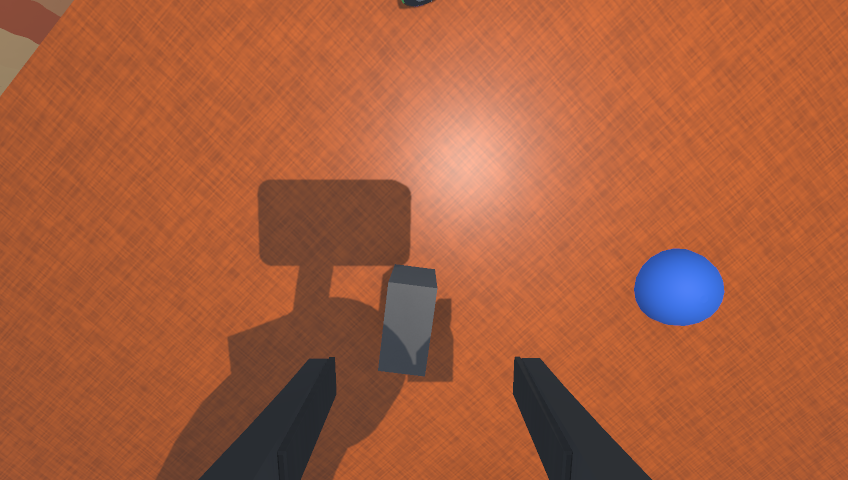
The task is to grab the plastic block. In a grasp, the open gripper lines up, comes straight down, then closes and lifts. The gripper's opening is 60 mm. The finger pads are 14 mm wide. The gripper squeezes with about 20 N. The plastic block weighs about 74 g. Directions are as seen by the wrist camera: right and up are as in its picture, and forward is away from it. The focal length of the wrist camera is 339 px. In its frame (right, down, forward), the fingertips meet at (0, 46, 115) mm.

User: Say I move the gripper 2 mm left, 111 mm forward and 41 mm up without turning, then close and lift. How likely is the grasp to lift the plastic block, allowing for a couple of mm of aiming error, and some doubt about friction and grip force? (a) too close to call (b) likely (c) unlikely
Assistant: c

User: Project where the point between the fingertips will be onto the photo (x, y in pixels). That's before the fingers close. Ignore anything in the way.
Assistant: (421, 247)

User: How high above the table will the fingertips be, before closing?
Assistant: 22 mm

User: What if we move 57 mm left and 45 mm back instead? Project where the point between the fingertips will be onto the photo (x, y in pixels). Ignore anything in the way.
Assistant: (151, 460)

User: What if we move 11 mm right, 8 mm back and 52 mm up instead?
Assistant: (460, 221)

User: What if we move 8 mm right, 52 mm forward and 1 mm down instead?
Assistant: (439, 334)

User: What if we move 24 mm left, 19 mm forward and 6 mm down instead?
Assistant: (363, 370)
